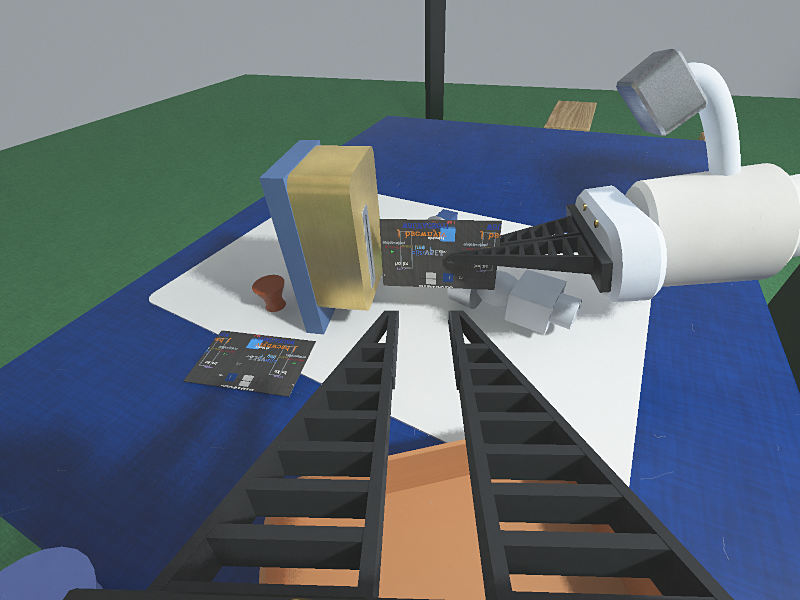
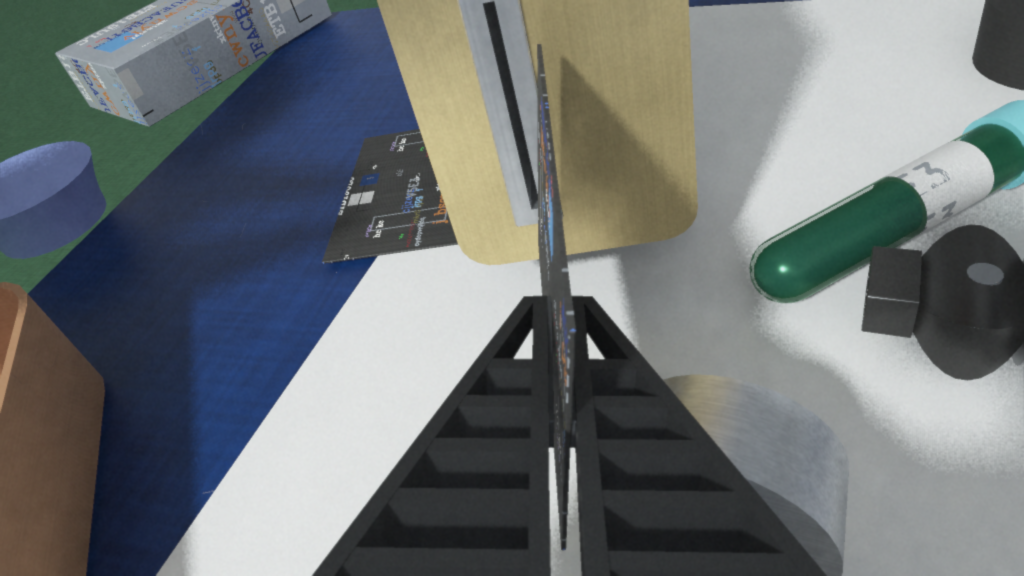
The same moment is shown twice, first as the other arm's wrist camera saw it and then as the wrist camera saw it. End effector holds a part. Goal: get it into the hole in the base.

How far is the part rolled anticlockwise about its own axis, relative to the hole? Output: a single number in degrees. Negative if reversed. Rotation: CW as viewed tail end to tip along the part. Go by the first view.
-10
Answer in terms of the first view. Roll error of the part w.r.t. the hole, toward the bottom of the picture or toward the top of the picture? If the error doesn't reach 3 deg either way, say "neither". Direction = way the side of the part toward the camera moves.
up
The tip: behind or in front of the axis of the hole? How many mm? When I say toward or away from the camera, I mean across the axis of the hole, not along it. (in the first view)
behind, 7.7 mm
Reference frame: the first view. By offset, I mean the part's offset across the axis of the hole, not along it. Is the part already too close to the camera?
No
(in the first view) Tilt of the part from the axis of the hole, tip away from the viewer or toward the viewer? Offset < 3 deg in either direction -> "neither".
neither
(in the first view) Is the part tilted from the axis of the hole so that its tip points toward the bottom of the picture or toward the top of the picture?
down
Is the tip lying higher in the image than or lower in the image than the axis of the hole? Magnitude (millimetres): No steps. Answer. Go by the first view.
lower, 3.1 mm
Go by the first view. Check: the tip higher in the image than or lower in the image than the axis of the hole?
lower
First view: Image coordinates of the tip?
(381, 253)
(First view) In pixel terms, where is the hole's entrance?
(369, 248)
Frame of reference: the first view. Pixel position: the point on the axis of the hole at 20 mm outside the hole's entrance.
(396, 250)
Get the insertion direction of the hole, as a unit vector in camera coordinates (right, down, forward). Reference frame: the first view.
[-0.98, -0.08, 0.16]
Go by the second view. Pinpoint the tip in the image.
(539, 153)
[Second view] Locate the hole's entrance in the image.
(514, 116)
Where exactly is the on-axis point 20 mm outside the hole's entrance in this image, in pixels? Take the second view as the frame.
(513, 162)
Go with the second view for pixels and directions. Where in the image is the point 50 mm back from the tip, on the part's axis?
(552, 296)
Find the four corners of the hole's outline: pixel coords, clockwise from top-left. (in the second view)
(482, 3), (494, 0), (541, 208), (531, 209)
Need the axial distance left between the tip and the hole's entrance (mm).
7.2 mm
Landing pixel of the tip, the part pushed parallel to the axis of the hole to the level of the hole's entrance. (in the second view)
(539, 137)
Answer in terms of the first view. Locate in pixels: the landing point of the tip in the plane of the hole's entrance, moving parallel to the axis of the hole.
(372, 253)
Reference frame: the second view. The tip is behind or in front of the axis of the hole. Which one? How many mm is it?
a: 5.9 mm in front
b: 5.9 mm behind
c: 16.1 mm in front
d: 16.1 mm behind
b
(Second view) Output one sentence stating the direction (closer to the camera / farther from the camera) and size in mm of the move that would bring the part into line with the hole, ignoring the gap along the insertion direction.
Move it 5.9 mm closer to the camera.
